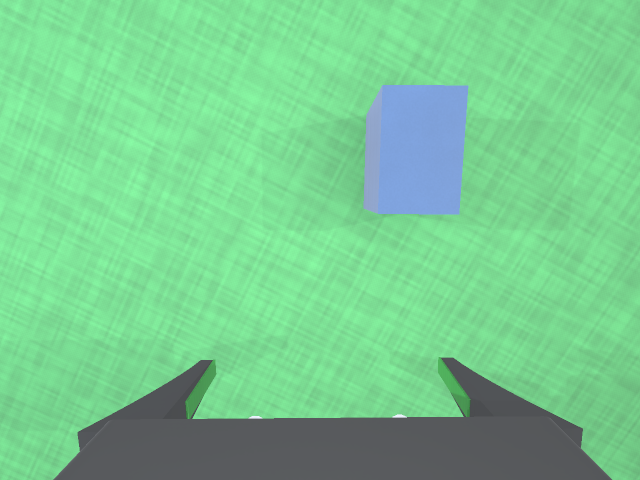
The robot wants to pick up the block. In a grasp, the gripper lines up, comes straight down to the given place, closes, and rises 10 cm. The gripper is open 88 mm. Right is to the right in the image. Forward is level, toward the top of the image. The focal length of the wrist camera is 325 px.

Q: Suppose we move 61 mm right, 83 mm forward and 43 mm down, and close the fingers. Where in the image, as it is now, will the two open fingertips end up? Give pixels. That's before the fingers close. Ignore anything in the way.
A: [360, 164] and [540, 161]

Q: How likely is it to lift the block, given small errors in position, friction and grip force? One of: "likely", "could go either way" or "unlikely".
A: likely
